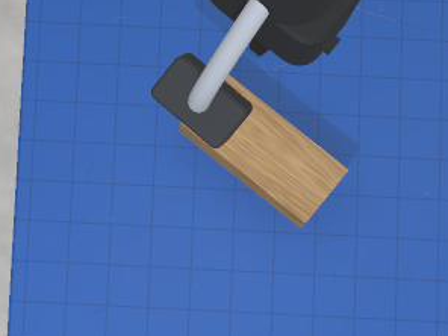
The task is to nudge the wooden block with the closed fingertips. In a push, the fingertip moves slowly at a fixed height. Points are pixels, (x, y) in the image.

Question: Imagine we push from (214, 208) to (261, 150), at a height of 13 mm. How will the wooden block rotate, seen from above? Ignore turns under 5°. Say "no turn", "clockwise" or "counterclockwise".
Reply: no turn

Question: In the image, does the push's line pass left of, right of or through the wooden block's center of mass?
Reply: Through it
